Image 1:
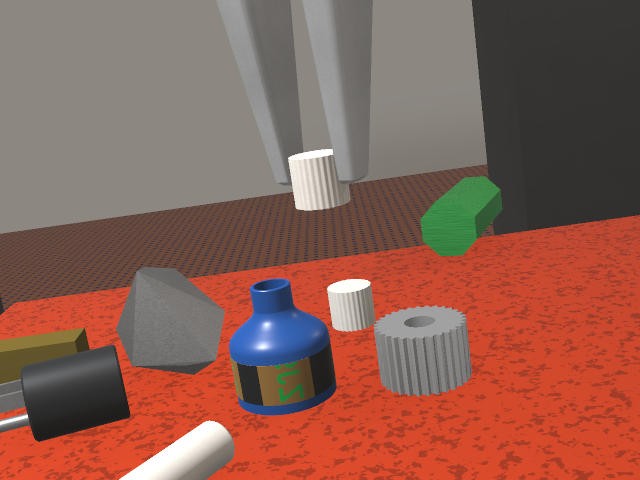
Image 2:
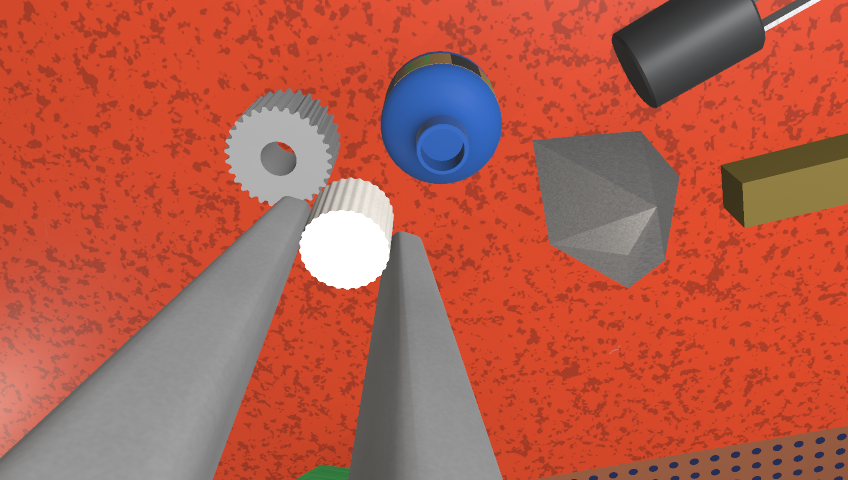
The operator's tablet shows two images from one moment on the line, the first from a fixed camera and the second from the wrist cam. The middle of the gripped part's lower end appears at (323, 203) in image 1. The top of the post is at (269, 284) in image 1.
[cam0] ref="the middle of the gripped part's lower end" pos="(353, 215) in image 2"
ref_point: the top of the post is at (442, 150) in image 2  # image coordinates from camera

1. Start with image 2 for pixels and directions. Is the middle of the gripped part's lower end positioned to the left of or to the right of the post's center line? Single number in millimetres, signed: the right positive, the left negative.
-23
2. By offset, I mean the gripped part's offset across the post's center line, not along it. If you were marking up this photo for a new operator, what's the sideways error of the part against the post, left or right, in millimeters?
Left, 23 mm
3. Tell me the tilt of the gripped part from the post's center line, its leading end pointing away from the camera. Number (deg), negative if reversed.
0.0
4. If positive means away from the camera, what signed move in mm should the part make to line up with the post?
-10 mm
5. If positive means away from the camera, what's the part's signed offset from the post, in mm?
+10 mm
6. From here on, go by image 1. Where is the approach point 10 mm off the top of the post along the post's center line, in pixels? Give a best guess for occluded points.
(265, 259)
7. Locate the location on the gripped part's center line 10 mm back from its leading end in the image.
(319, 177)
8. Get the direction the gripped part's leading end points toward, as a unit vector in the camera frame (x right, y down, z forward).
[0.14, 0.96, 0.23]
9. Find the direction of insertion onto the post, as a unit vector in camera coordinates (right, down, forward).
[0.14, 0.96, 0.23]
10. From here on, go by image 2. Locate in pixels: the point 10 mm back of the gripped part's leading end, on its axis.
(348, 232)
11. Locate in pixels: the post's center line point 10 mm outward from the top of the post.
(443, 162)
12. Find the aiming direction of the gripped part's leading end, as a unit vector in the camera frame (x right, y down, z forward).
[0.01, -0.47, 0.89]
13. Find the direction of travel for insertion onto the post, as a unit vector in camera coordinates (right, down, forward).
[0.01, -0.47, 0.89]
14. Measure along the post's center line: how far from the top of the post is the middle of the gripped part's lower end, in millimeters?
28 mm
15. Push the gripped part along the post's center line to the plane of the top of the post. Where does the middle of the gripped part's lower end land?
(363, 175)
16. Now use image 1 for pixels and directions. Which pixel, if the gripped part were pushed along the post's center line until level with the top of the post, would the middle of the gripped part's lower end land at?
(333, 274)
